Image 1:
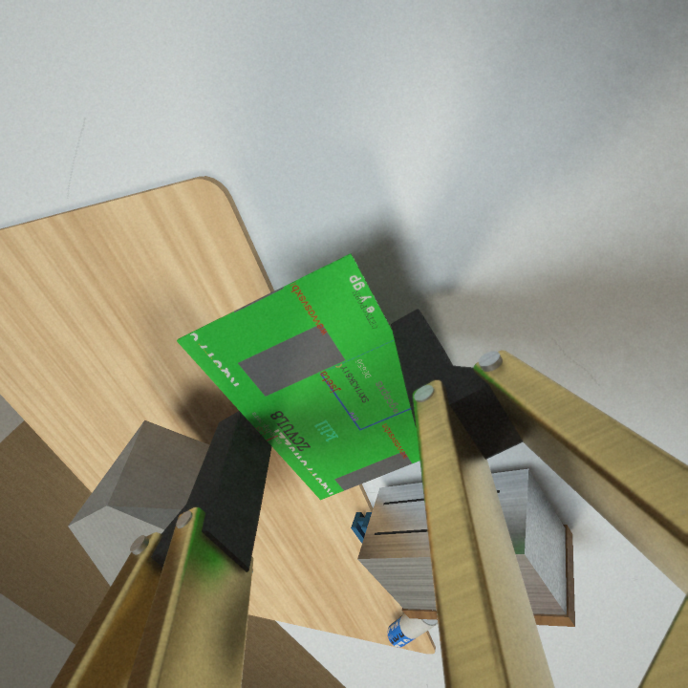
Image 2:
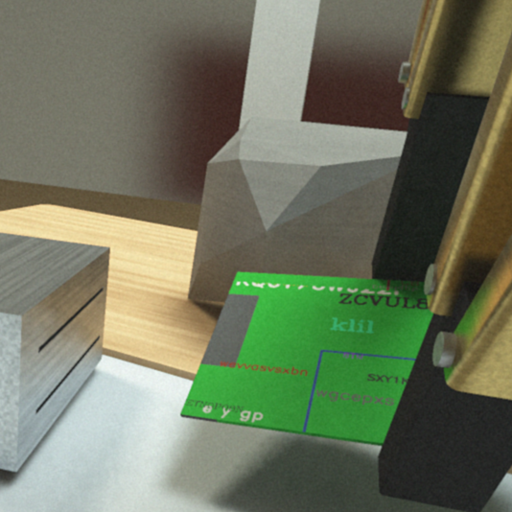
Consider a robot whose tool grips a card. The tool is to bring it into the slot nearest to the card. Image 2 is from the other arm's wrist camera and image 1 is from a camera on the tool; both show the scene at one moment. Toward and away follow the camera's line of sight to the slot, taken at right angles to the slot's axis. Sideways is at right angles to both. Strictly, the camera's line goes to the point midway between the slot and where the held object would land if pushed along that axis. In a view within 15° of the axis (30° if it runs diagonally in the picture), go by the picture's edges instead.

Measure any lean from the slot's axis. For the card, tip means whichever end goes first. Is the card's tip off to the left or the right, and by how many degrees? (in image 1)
The left, 2°
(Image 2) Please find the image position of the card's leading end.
[211, 336]
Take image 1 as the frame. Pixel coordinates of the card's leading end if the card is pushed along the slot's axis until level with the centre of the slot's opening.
[430, 530]
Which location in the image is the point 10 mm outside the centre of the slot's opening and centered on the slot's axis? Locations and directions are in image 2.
[113, 320]
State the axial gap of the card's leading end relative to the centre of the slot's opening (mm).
35.2
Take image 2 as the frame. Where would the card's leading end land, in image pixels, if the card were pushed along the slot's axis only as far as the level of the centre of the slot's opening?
[75, 314]
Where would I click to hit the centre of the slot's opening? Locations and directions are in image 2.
[75, 315]
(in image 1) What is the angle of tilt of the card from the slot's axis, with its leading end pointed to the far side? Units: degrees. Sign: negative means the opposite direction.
12
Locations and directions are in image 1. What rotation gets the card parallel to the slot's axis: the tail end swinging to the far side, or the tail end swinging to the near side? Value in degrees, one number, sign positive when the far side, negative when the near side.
12
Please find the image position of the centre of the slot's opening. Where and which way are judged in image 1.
[430, 530]
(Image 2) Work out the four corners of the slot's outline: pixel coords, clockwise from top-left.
[40, 346], [102, 287], [102, 291], [40, 351]
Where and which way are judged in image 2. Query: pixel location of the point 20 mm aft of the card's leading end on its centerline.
[294, 344]
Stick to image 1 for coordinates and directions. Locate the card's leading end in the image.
[385, 473]
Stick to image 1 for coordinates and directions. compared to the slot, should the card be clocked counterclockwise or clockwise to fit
clockwise
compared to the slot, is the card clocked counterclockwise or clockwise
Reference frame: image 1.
counterclockwise
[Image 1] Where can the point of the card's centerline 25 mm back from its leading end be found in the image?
[356, 433]
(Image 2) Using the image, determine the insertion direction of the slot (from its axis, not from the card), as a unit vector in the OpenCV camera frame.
[-0.97, -0.16, 0.20]
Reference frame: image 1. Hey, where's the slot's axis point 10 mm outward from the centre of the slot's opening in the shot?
[418, 515]
